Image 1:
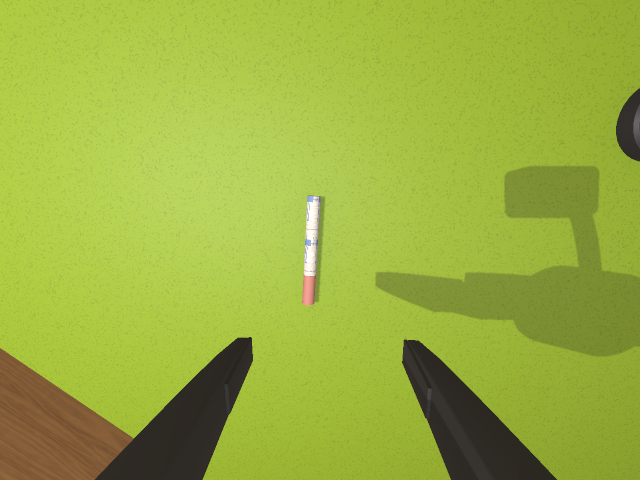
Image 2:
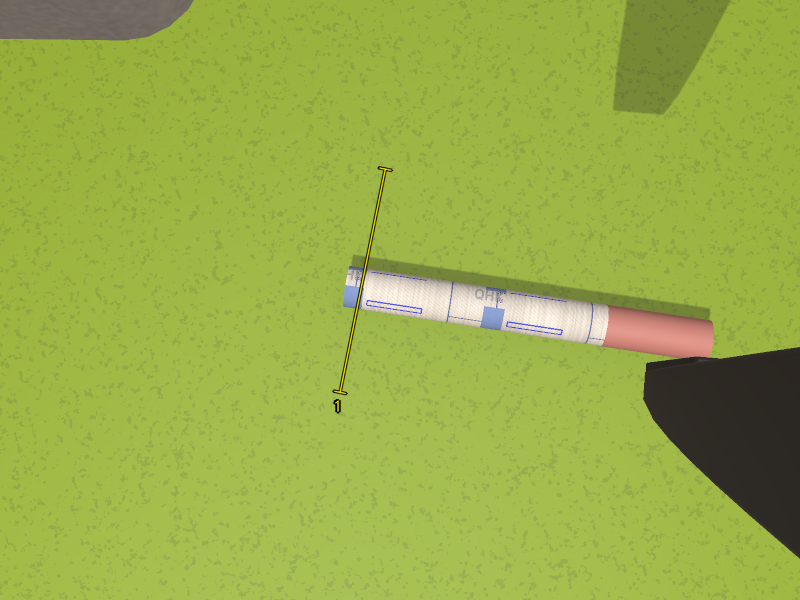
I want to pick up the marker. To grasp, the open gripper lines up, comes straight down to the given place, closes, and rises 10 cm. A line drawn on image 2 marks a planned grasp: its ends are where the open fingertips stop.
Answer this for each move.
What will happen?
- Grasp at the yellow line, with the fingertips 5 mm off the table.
It's held firmly, and lifts cleanly.
